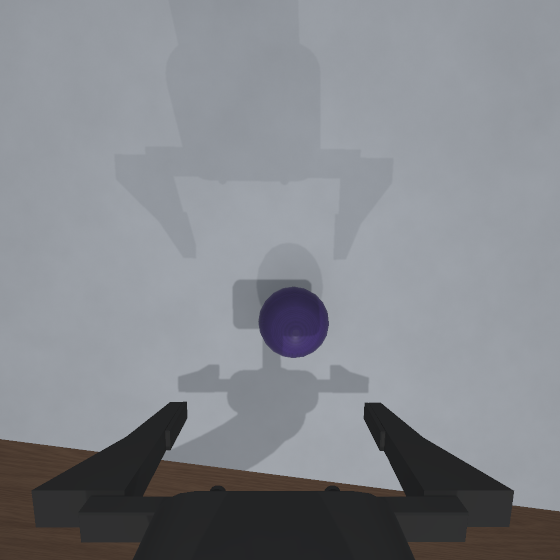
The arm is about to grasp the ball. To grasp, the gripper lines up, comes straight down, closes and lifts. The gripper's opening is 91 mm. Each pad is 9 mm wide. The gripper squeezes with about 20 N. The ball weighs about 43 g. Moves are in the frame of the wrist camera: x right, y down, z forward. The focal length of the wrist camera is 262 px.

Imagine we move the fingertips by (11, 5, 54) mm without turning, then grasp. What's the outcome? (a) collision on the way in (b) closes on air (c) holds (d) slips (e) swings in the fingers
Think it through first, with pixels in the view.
Open fingertips: (229, 379) and (355, 380)
Their height above the table: 35 mm
Way in: clear.
Between the pads: nothing. They close 12 mm to the side of it.
Answer: b

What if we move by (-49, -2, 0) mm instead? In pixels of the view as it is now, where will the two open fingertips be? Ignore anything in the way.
(92, 404) and (269, 405)

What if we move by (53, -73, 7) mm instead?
(290, 268) and (457, 269)

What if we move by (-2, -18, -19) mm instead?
(168, 388) and (372, 389)

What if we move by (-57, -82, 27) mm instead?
(110, 254) and (257, 256)

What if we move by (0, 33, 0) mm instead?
(187, 474) and (363, 474)

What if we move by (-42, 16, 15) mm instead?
(122, 425) and (282, 425)

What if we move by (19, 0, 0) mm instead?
(224, 409) and (400, 410)

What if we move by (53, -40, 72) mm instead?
(286, 313) and (401, 314)
